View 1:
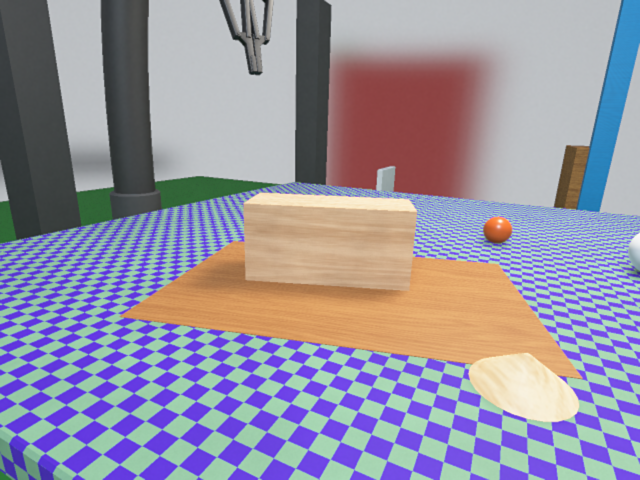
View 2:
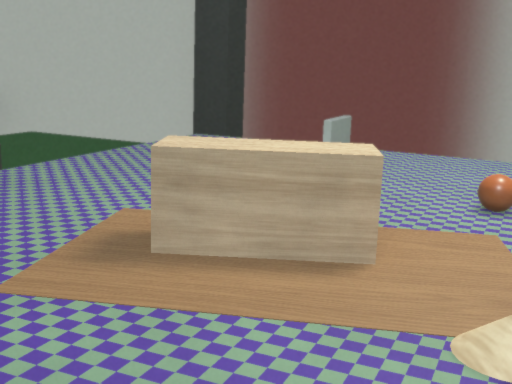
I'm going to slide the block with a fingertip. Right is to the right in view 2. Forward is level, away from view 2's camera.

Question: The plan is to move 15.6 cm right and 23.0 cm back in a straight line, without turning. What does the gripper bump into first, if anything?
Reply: Nothing
